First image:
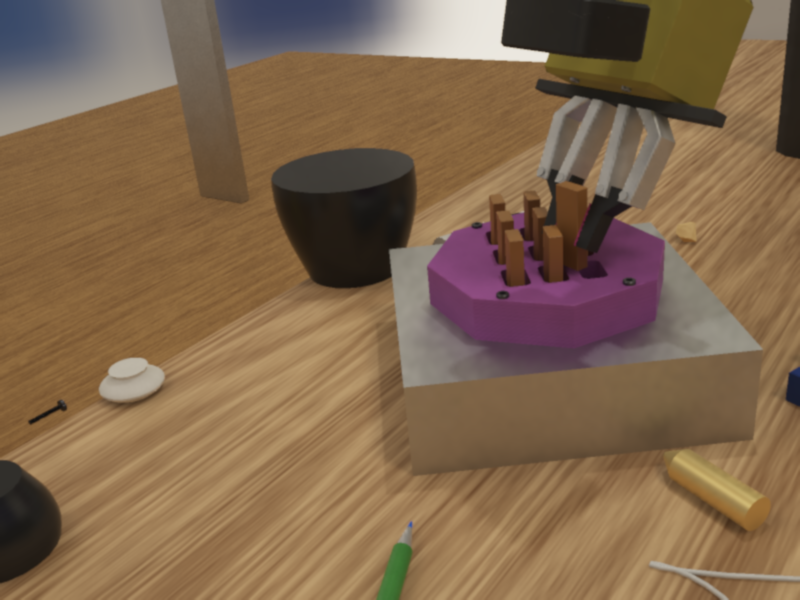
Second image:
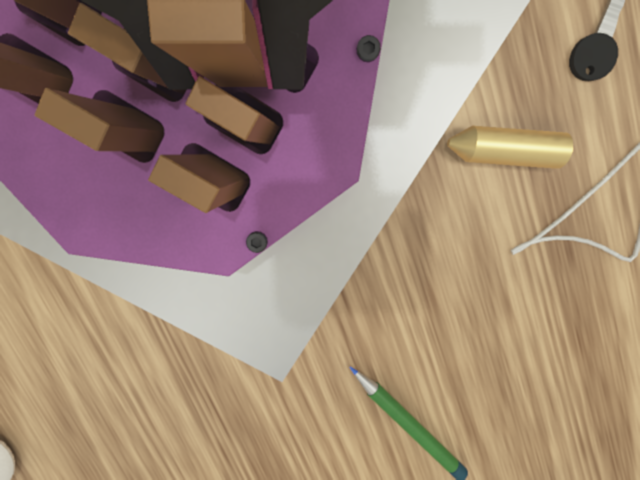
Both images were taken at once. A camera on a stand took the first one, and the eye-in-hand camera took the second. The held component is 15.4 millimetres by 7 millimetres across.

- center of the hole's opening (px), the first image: (591, 269)
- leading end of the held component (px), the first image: (572, 265)
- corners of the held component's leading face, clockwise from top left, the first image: (556, 262), (566, 258), (587, 267), (577, 271)
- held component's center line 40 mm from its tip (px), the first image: (571, 191)
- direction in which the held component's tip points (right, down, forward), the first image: [0.09, 0.89, 0.44]
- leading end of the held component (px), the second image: (246, 73)
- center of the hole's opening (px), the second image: (277, 54)
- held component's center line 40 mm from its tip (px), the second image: (202, 25)
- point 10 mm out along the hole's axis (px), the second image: (272, 43)
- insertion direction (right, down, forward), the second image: [0.00, -0.23, 0.97]
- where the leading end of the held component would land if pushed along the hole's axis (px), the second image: (247, 74)
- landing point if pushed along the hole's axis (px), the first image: (572, 267)
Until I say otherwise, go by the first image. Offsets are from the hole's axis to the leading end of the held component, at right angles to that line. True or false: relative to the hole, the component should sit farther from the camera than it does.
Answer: False
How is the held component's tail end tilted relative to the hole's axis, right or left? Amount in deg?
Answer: 0°
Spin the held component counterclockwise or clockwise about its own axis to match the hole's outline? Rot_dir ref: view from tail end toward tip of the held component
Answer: clockwise
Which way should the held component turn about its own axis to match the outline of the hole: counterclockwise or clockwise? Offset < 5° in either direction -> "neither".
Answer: clockwise
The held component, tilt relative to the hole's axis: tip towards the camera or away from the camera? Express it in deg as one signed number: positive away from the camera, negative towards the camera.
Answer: 0
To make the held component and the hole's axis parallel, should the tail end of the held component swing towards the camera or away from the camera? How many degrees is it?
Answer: 0°
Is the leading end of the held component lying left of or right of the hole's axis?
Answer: left
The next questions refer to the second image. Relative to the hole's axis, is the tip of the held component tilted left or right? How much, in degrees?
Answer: 0°
